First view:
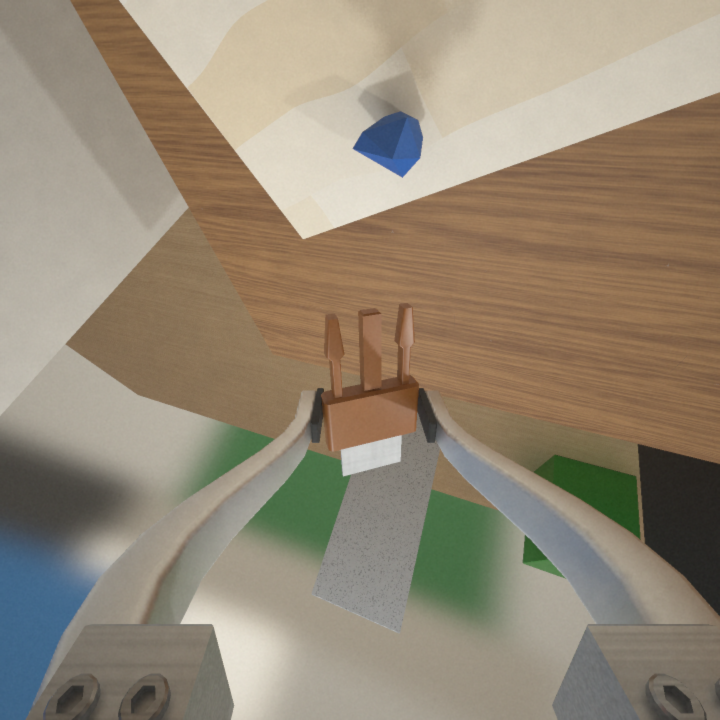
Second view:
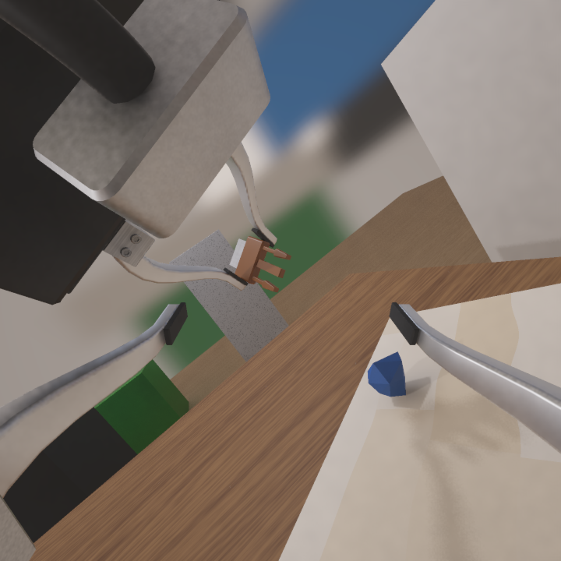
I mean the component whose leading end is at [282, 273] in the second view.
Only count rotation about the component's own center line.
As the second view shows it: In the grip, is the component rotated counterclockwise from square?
Yes
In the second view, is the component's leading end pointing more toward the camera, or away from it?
Toward
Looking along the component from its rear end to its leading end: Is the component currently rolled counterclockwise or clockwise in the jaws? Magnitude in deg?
17 deg clockwise
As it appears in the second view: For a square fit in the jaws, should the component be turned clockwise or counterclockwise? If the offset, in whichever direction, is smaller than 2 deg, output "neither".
Clockwise
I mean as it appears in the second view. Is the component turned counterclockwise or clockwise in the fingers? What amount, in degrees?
17 deg counterclockwise
